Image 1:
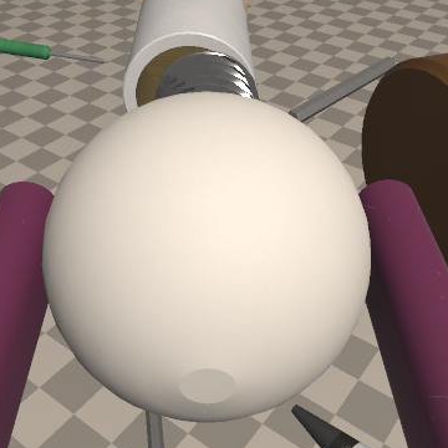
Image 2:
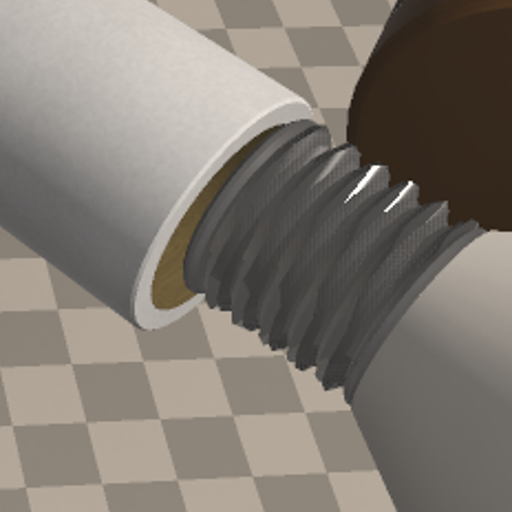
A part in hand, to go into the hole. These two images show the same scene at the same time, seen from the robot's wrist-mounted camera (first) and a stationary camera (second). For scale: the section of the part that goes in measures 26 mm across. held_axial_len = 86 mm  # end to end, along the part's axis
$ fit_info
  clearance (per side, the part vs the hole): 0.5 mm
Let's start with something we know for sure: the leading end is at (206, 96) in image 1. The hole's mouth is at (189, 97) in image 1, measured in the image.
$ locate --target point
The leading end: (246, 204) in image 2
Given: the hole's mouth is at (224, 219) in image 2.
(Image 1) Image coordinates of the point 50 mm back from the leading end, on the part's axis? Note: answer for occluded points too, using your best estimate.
(206, 222)

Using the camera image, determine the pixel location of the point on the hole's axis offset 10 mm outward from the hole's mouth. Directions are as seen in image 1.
(188, 116)

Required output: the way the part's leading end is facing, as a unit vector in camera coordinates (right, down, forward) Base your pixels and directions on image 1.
[-0.01, -0.60, 0.80]

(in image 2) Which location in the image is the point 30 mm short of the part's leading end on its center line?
(453, 344)

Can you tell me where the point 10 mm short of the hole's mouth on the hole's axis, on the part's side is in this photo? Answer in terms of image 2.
(290, 265)

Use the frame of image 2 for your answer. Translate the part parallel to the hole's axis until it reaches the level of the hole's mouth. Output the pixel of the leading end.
(245, 203)

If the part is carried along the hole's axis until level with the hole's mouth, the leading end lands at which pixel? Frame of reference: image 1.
(206, 96)

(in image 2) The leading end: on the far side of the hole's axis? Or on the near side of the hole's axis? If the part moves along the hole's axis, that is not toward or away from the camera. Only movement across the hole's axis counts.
Far side

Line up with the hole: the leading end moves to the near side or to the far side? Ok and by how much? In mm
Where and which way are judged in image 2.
Near side, 2.8 mm

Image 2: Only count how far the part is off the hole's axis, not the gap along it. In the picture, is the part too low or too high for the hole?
It's too high in the picture.

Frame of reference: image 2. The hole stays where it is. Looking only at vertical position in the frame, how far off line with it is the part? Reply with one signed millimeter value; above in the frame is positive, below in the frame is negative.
+3.0 mm
